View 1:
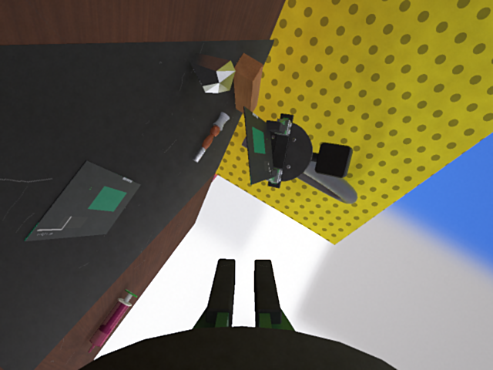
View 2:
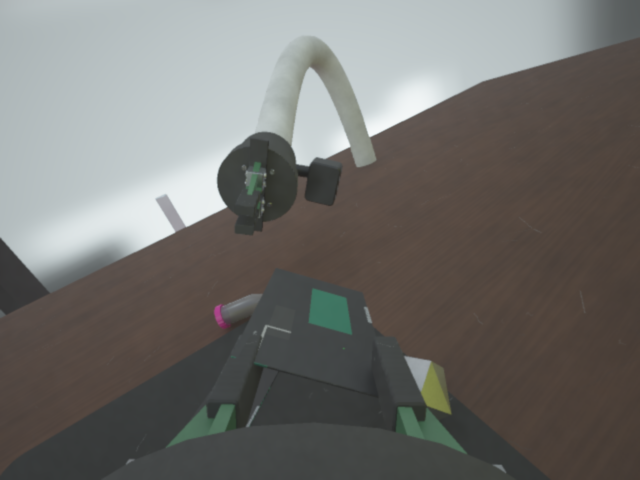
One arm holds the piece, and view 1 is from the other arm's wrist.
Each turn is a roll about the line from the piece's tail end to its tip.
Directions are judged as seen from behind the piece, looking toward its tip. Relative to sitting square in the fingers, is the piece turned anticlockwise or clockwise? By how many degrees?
Clockwise, 15.7 degrees
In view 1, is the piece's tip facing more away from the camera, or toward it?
Toward
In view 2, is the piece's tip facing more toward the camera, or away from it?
Away
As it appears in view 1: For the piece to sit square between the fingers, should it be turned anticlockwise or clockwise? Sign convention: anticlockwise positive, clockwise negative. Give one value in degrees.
-15.7
